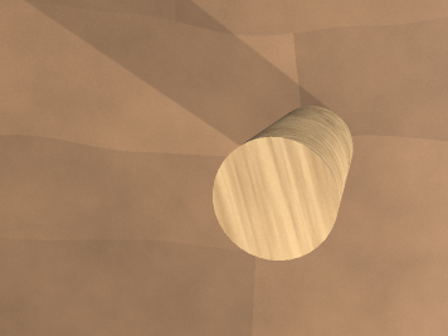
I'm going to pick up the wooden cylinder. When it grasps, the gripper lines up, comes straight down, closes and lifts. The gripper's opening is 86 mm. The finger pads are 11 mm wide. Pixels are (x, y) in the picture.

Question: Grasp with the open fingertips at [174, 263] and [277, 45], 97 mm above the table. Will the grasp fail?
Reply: Yes.
